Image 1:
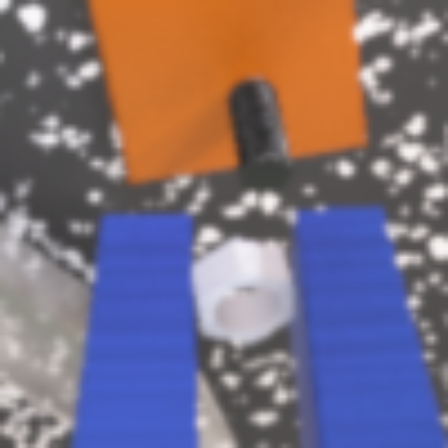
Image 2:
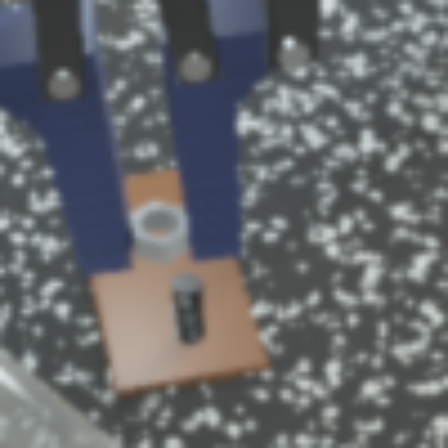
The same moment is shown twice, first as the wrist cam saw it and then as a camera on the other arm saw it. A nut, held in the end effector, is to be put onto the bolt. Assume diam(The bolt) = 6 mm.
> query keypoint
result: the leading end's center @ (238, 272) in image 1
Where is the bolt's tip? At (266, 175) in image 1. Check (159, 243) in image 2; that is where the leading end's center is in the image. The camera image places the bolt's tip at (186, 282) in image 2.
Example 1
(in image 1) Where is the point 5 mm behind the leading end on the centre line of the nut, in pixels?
(247, 308)
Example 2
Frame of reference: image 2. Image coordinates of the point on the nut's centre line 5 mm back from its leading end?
(159, 223)
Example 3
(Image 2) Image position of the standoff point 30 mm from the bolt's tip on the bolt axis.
(178, 156)
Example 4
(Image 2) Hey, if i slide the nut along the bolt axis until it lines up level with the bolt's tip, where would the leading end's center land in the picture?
(163, 292)
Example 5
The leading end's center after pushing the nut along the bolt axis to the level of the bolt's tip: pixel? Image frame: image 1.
(226, 193)
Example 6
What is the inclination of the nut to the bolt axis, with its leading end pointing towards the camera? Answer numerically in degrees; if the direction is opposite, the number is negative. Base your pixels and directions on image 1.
2
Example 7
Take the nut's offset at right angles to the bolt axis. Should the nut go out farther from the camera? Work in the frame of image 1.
No
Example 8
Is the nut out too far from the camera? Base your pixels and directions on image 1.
Yes
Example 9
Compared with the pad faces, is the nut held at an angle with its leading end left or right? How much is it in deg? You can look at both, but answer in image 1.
8 degrees left
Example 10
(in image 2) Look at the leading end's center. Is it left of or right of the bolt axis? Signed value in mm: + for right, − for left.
-4
